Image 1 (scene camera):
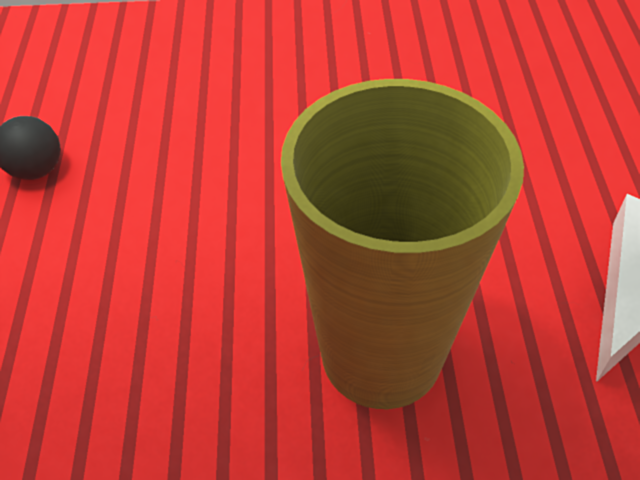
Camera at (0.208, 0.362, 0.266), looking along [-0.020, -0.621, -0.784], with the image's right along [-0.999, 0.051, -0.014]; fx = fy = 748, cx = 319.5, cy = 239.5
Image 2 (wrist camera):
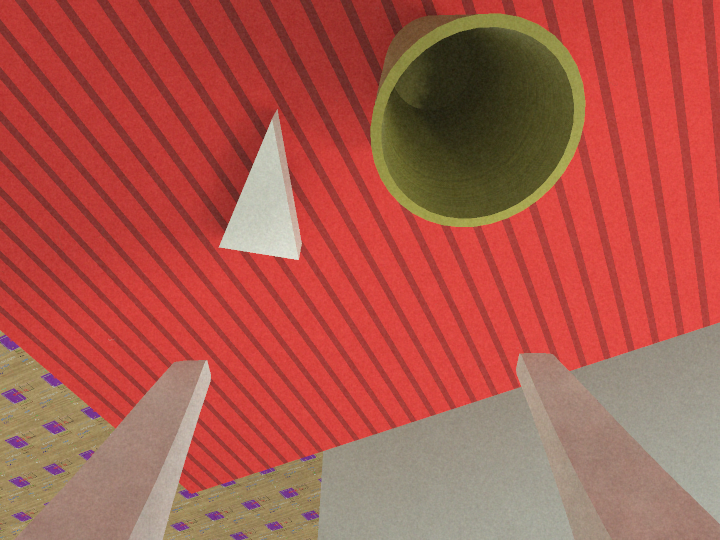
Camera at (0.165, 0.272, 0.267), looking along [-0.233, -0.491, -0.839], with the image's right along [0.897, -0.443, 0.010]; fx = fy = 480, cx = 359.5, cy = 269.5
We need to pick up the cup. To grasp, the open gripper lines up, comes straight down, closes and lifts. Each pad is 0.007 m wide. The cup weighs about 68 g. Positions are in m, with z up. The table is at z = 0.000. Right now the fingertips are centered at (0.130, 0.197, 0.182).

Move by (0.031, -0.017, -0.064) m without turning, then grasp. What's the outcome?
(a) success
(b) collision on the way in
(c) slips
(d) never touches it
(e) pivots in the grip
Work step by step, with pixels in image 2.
Open fingertips: (354, 242) and (565, 237)
Their height above the table: 0.118 m
Way in: clear.
Between the pads: nothing. They close 0.006 m short of it.
Answer: d
